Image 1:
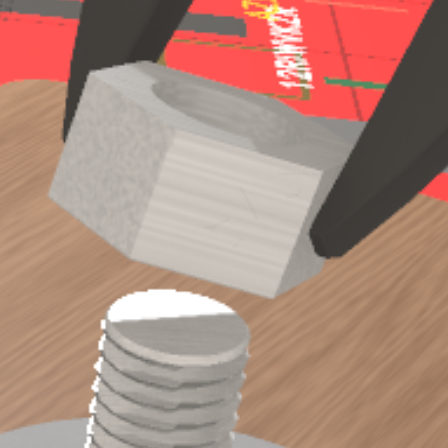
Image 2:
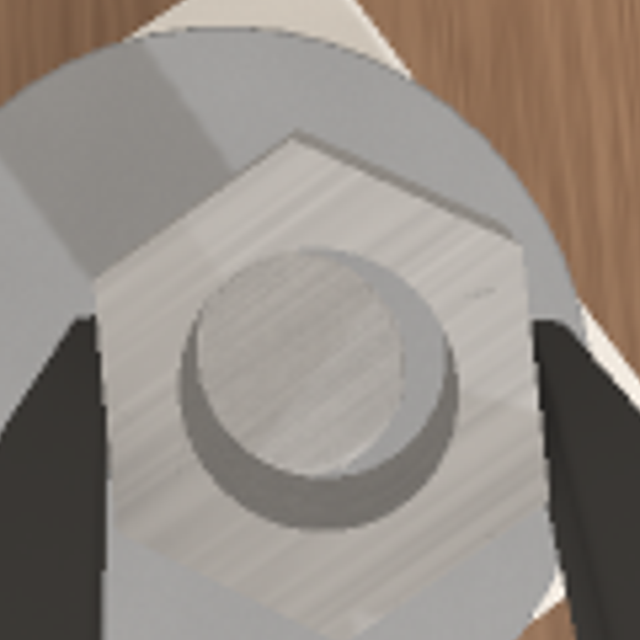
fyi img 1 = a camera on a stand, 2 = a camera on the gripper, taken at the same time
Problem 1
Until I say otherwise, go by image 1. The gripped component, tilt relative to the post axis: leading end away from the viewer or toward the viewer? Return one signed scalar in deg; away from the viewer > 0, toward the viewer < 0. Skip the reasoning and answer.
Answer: -8.8

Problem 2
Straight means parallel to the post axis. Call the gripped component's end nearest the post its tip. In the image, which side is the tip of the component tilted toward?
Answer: Left

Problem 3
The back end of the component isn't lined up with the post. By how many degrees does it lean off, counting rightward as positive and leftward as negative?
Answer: +10.8°

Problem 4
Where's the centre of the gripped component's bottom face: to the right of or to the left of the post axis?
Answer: Left
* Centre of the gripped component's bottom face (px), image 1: (184, 236)
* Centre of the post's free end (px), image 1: (178, 322)
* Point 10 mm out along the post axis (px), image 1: (189, 254)
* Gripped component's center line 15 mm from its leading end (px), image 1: (224, 128)
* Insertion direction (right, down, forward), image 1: [-0.09, 0.85, 0.52]
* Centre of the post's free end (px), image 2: (298, 361)
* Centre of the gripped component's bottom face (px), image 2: (320, 350)
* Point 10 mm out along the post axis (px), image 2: (307, 355)
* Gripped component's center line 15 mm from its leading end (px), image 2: (317, 384)
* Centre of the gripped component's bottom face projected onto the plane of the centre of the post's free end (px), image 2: (308, 358)
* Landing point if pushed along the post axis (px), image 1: (171, 320)

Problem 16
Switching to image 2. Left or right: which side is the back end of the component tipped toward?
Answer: Left

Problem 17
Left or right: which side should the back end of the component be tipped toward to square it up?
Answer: Right
